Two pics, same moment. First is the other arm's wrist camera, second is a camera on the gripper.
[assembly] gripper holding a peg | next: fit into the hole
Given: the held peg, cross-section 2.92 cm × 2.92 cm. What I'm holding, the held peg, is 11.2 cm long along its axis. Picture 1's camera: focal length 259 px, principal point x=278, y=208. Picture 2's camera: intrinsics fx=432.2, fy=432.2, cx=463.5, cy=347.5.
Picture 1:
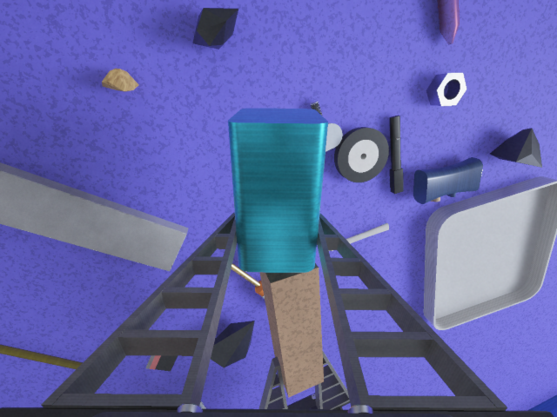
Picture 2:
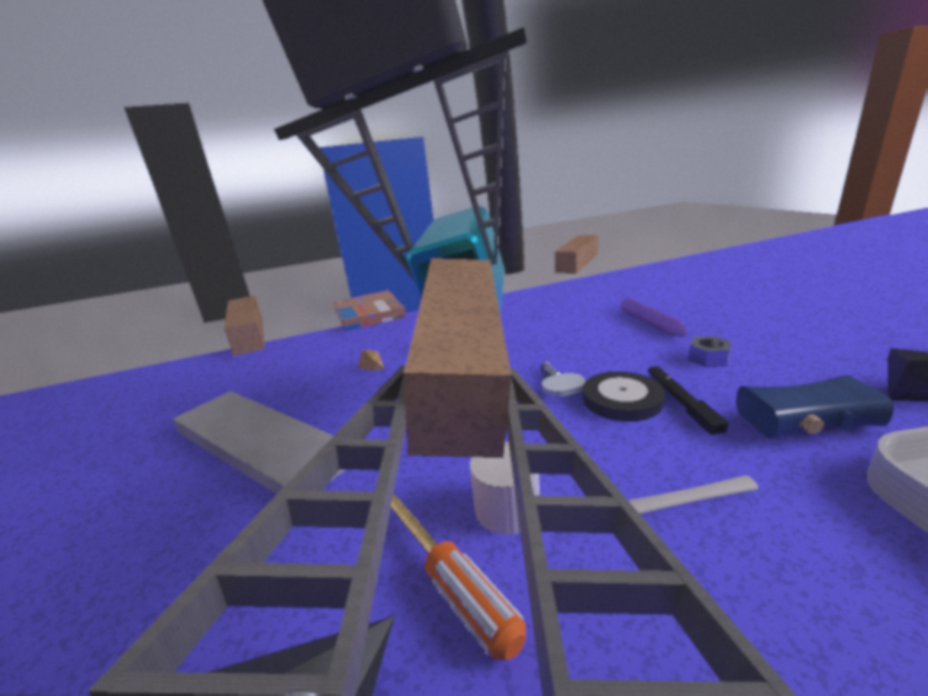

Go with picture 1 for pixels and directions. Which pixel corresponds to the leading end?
x=285, y=260
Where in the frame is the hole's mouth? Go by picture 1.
x=278, y=248
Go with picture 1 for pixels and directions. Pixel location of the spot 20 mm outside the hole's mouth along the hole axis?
x=277, y=274
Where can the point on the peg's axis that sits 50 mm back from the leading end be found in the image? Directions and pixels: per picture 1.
x=292, y=317
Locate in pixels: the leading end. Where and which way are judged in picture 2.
x=460, y=287
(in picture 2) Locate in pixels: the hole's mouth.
x=453, y=283
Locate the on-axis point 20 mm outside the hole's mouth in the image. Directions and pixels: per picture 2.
x=448, y=297
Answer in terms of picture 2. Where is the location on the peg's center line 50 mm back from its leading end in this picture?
x=459, y=327
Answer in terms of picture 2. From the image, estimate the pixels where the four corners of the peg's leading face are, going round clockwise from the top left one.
x=431, y=258, x=489, y=260, x=486, y=314, x=431, y=312
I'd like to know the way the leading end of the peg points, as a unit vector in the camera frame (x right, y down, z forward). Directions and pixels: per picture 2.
[0.00, -0.46, 0.89]
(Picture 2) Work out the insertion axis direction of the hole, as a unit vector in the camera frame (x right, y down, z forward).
[0.11, -0.48, 0.87]
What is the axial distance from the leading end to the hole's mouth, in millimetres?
9 mm
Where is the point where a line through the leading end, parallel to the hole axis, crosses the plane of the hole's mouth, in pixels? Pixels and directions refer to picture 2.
x=462, y=281
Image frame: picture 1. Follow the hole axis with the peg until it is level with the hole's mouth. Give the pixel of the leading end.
x=286, y=248
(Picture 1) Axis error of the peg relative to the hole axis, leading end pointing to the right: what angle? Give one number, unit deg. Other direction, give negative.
-7
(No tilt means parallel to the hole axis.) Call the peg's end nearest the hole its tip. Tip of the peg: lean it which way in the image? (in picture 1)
Right
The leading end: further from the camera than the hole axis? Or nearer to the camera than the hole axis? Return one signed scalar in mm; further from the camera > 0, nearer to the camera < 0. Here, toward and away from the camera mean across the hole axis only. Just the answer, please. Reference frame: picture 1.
0
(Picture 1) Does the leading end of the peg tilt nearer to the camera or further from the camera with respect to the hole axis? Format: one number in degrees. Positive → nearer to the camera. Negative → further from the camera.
0
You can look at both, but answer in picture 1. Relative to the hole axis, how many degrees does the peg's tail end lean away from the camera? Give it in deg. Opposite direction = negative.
0
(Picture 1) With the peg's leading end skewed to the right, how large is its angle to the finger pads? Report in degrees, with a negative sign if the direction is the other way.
0
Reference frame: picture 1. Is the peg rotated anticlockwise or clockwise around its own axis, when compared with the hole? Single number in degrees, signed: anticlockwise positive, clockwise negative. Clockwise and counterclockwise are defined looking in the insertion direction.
-20
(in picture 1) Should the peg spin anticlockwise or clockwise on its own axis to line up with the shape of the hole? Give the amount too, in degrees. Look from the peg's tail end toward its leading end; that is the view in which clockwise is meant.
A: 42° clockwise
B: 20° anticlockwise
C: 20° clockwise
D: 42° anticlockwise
B
